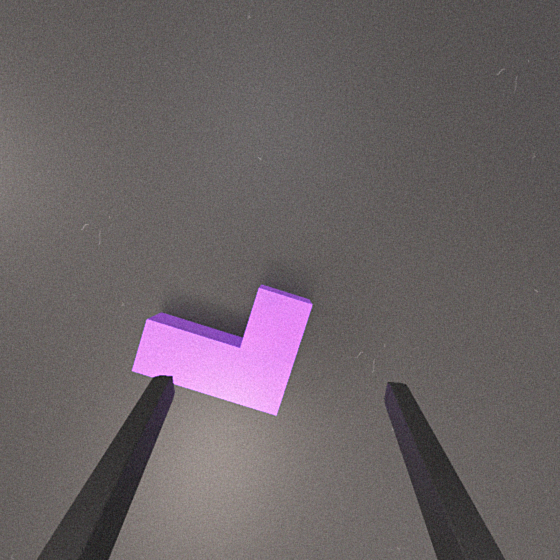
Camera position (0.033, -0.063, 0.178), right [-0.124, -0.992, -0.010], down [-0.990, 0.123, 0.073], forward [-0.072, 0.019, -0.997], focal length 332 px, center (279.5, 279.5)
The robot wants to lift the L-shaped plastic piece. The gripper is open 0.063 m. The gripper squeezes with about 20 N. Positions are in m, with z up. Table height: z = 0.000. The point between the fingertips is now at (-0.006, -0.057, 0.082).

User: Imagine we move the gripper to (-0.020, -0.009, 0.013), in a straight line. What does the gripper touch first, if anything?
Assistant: The L-shaped plastic piece

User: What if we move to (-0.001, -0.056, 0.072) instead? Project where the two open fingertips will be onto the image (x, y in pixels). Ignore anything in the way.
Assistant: (175, 360) and (369, 366)

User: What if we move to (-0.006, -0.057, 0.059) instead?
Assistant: (194, 360) and (366, 365)

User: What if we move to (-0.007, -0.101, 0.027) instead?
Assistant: (306, 328) and (443, 332)

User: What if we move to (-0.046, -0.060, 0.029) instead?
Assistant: (229, 423) and (364, 427)
